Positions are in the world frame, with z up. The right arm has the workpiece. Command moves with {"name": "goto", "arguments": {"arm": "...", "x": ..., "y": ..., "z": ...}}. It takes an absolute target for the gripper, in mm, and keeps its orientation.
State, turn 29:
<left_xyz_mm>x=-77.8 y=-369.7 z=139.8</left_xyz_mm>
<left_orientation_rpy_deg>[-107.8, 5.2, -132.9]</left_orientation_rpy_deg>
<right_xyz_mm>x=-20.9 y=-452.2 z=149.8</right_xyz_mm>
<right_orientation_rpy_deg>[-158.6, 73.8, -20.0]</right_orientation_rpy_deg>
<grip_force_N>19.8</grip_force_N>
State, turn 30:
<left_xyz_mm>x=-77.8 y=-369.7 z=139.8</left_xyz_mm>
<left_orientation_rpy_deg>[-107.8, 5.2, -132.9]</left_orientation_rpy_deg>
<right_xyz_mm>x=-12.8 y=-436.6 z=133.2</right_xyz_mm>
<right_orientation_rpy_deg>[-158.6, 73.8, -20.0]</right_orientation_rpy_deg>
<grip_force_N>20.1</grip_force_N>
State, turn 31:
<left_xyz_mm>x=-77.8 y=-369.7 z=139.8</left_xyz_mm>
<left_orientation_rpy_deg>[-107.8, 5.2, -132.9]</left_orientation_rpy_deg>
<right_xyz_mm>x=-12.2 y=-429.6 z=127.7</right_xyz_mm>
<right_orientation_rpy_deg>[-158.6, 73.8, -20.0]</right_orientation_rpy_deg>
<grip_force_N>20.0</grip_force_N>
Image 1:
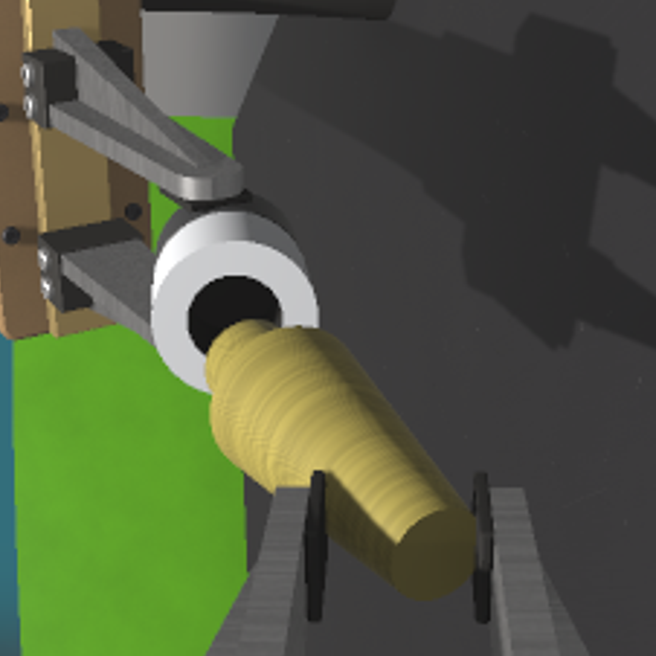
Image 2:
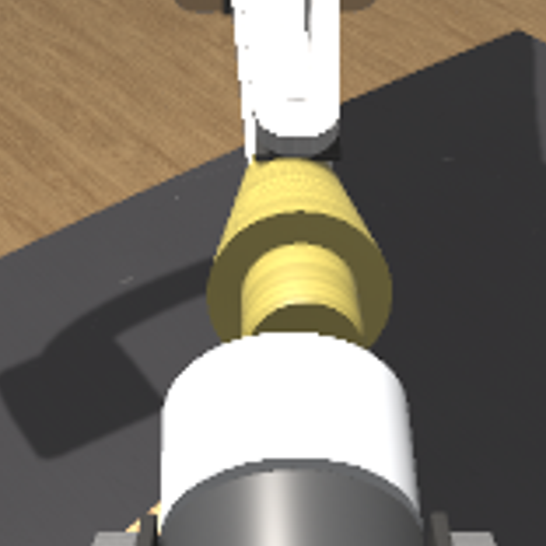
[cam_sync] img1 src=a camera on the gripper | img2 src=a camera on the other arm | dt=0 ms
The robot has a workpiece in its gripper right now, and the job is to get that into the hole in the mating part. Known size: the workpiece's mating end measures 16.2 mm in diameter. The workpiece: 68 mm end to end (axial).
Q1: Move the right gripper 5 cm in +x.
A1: {"name": "goto", "arguments": {"arm": "right", "x": 37.8, "y": -429.6, "z": 127.7}}
